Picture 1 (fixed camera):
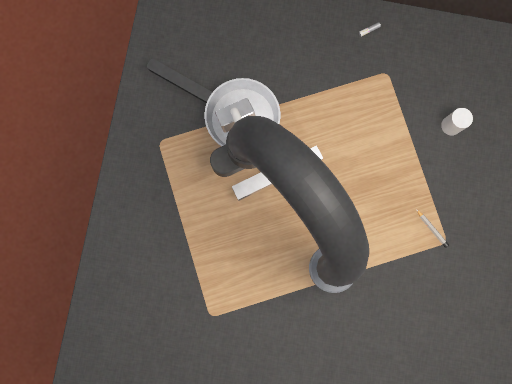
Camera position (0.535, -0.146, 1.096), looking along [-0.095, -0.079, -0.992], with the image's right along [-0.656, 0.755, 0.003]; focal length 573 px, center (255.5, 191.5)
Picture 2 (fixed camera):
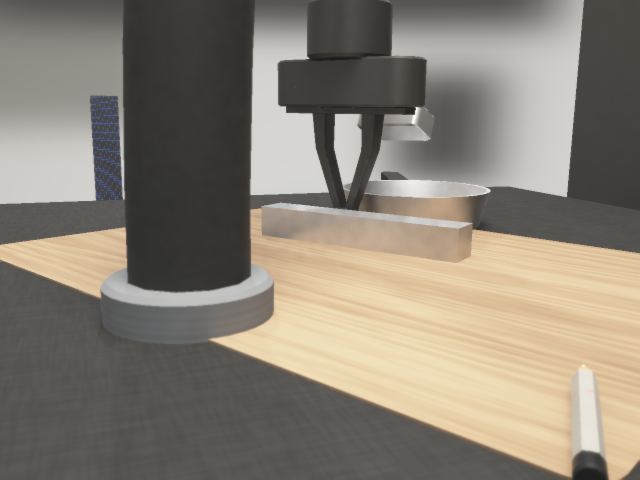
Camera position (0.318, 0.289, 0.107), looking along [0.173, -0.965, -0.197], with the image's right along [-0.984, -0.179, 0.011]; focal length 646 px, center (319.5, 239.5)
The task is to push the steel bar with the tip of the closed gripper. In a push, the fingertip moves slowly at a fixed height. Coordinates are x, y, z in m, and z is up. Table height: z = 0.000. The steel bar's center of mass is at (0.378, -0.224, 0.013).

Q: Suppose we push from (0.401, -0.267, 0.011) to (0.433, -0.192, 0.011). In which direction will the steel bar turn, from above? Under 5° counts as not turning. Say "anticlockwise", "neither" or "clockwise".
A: anticlockwise
